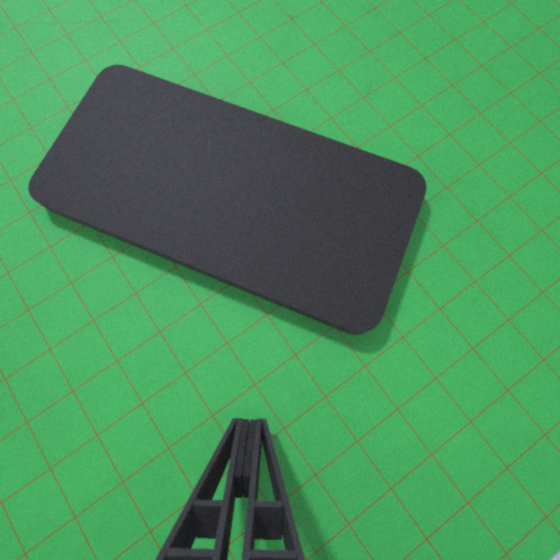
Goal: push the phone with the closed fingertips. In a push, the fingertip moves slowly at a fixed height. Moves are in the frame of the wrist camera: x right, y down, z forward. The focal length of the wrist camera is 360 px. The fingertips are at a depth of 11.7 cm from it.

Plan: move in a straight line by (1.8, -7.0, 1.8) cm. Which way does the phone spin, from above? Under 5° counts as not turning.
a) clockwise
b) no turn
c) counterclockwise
c
